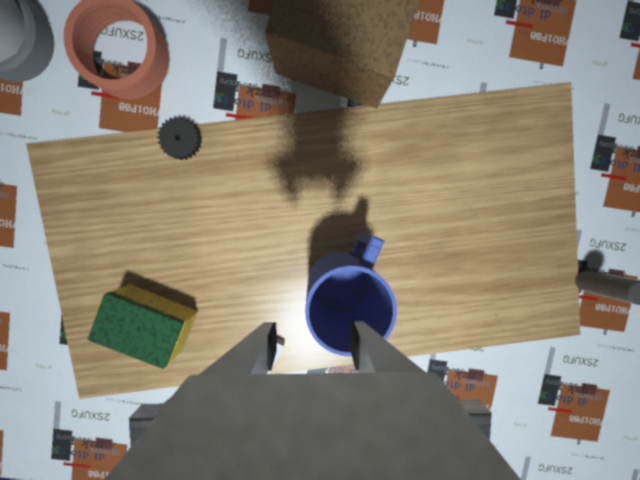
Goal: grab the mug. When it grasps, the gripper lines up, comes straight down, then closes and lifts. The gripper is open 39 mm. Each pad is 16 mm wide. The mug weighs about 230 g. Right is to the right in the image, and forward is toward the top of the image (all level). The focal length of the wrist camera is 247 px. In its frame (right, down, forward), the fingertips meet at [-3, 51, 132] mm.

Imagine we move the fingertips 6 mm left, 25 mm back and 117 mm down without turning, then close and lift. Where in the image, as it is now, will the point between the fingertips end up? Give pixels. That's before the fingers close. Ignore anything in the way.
[308, 306]

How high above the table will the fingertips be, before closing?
56 mm

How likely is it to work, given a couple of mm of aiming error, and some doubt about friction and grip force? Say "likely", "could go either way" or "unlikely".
likely

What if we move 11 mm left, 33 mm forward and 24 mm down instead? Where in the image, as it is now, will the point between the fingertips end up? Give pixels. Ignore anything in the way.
[295, 266]

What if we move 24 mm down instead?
[313, 318]
